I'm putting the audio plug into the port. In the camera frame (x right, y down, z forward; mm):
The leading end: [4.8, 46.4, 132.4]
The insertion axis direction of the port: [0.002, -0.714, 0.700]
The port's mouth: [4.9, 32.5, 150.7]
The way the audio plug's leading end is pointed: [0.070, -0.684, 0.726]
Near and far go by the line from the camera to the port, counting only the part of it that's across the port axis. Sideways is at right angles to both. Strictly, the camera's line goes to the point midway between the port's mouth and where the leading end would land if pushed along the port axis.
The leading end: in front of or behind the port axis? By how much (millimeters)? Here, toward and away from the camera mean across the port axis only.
3.4 mm in front
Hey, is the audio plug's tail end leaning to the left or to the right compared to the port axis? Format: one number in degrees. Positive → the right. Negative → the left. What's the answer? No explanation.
-3.8
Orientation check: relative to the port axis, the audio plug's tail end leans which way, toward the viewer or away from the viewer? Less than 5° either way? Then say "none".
none
